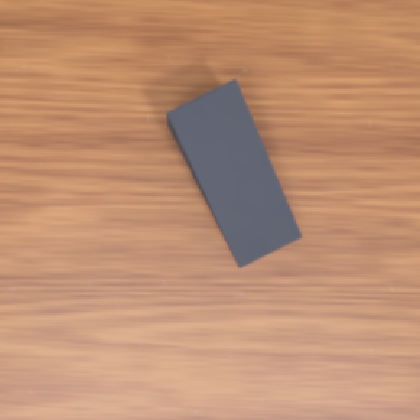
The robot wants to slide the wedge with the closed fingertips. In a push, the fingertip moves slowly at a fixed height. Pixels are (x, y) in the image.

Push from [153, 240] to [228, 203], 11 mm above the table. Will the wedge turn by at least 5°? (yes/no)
yes
